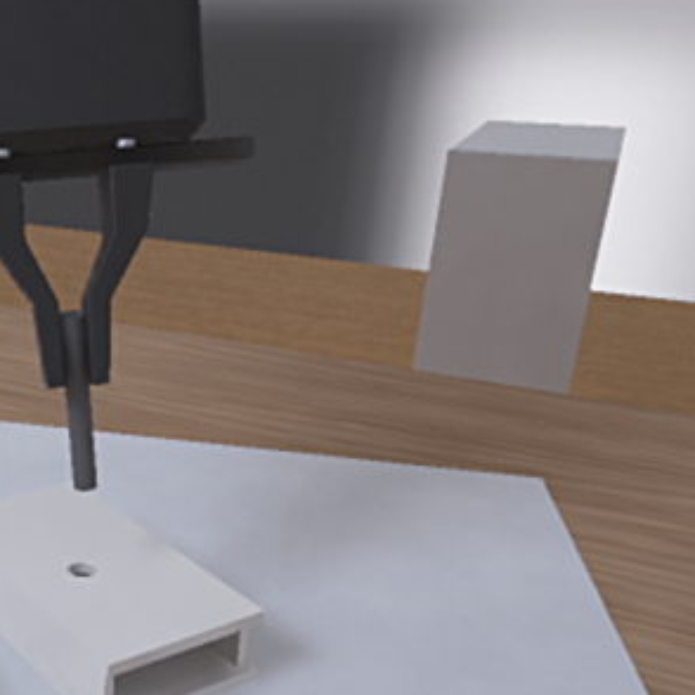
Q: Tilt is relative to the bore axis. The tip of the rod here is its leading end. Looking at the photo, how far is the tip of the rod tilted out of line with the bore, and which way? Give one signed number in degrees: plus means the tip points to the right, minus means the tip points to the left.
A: 6°
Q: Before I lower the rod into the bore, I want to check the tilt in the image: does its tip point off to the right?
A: Yes
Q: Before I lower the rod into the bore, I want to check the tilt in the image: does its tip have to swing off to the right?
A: No
